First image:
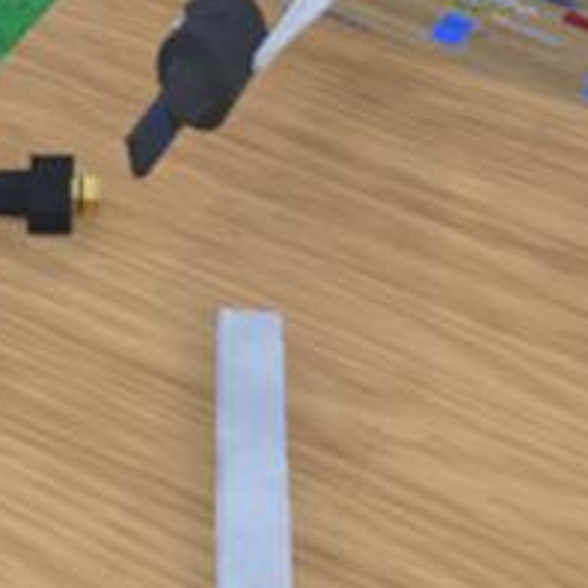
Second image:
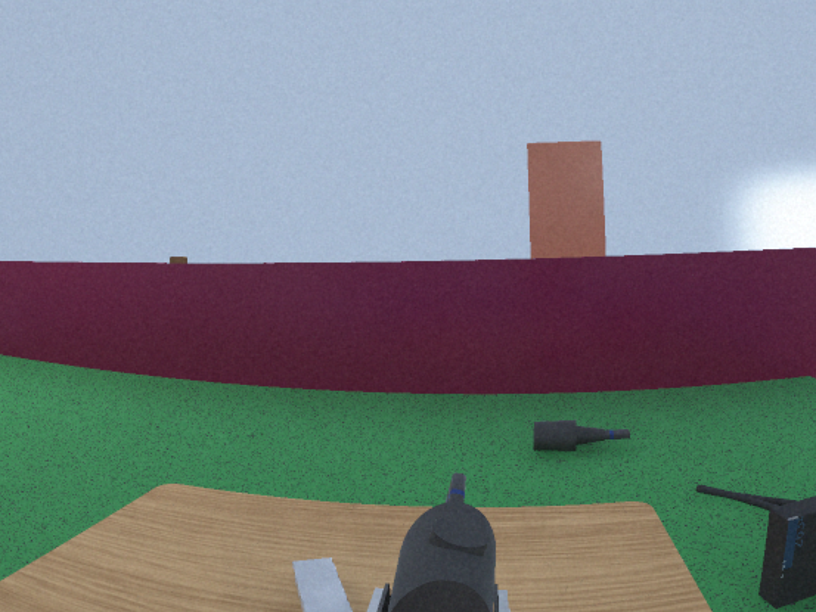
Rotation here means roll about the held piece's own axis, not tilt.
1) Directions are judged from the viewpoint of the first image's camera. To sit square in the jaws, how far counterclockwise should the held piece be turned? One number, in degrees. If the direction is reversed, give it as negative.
-16
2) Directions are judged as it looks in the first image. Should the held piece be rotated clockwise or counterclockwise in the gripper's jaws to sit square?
Clockwise
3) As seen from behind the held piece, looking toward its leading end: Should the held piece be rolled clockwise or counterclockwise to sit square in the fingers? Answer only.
Counterclockwise
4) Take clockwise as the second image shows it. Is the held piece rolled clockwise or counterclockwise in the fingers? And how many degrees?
Clockwise, 16°
